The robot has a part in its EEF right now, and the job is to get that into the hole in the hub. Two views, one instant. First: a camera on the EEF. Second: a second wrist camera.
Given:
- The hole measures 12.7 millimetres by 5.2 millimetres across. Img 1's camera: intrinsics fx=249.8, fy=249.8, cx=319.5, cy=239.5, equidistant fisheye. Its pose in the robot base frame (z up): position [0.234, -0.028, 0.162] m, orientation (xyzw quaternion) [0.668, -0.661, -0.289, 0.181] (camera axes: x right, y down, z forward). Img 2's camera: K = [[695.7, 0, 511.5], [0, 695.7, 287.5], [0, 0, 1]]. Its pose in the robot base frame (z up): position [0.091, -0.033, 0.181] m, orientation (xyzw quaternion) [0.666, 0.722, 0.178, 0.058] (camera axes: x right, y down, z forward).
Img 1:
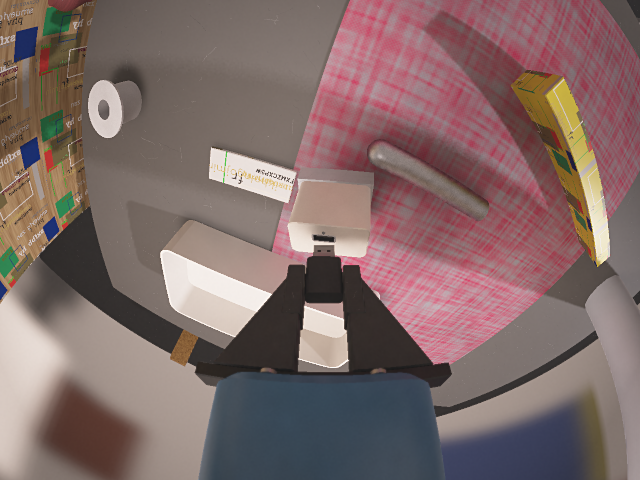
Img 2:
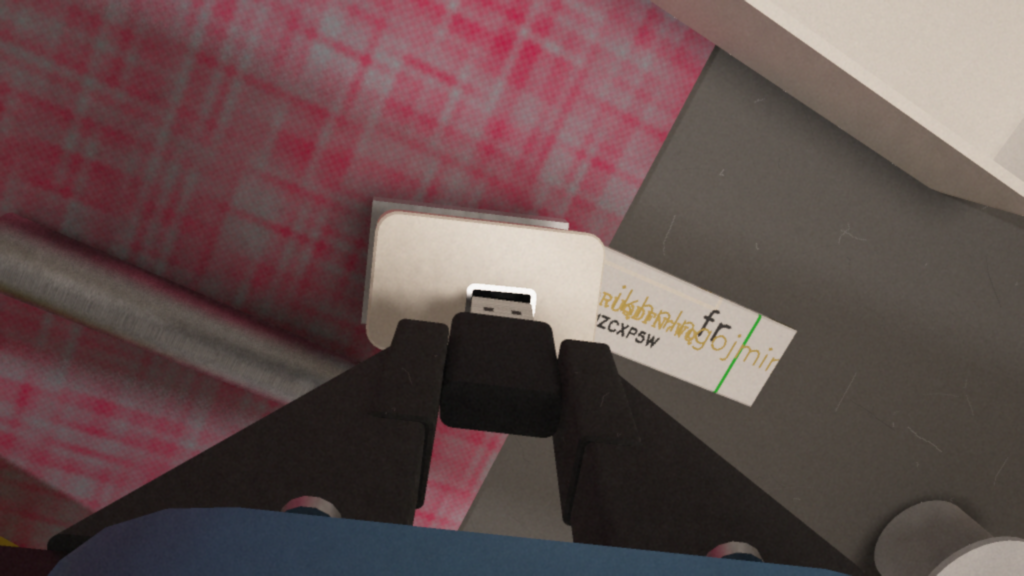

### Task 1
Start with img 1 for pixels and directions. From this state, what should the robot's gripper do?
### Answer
Swing the part's tail end 6 degrees left and 16 degrees away from the camera, pivoting on its tip. Shift the part 1 mm left and 1 mm away from the camera. Then push it straight in.
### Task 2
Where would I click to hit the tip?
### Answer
(324, 247)
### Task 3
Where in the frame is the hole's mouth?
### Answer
(323, 238)
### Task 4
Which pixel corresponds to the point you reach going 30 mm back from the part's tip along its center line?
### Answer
(323, 285)
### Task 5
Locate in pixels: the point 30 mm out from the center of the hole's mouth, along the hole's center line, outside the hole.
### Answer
(316, 282)
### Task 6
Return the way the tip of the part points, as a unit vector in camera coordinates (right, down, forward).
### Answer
[0.01, -0.60, 0.80]
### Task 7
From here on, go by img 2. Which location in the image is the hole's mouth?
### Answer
(500, 303)
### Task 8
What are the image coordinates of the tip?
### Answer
(500, 310)
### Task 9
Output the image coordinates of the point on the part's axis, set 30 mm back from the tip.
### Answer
(500, 383)
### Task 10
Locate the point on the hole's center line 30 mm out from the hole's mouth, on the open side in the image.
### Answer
(530, 329)
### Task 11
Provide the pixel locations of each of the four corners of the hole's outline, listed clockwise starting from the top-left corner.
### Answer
(472, 288), (531, 294), (528, 318), (469, 313)
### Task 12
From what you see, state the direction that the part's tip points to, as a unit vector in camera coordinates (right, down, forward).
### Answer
[-0.01, -0.36, 0.93]
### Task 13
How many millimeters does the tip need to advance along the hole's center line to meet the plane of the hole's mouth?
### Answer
7 mm
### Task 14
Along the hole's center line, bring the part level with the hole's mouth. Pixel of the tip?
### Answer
(495, 304)
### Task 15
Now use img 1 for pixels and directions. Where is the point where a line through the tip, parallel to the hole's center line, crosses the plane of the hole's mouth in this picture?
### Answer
(325, 238)
